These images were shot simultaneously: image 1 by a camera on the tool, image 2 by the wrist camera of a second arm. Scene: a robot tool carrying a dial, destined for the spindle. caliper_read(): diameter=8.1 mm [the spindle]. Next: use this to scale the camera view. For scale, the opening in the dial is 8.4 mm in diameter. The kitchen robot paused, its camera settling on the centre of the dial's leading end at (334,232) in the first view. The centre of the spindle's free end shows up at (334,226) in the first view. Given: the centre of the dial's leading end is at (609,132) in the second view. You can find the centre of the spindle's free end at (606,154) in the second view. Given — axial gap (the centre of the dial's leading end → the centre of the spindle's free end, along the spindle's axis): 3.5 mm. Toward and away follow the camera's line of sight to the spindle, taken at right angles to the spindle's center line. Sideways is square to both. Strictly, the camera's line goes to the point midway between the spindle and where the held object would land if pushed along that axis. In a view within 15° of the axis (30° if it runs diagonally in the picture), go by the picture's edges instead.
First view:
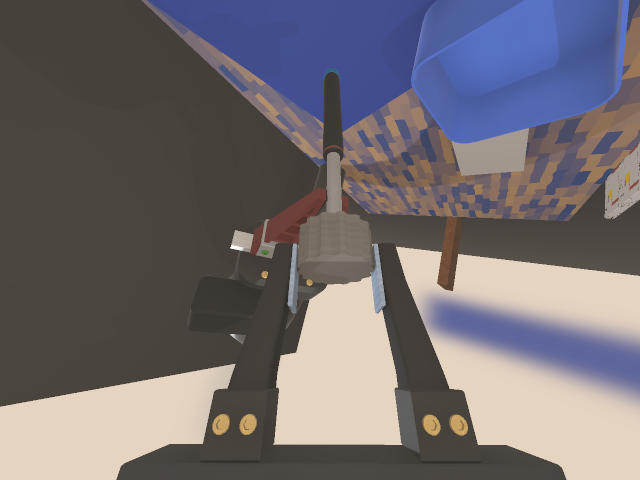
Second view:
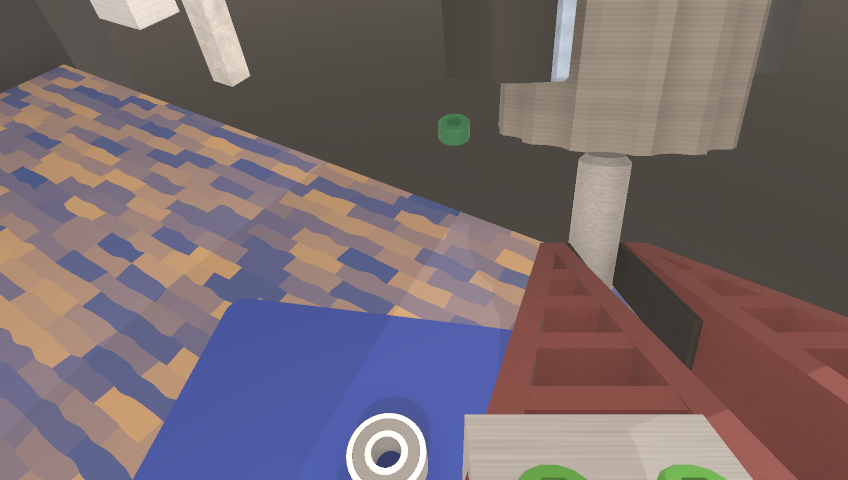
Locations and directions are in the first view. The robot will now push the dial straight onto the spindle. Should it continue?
Yes. It's lined up and straight, so guide it straight on.
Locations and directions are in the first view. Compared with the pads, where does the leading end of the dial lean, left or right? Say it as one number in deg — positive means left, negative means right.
0
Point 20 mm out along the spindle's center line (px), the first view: (335,263)
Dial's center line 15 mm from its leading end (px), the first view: (335,260)
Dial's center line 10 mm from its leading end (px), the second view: (619,64)
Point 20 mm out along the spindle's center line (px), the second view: (625,17)
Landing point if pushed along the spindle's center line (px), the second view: (606,154)
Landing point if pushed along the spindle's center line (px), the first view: (334,226)
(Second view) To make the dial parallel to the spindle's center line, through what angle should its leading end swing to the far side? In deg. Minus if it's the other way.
0
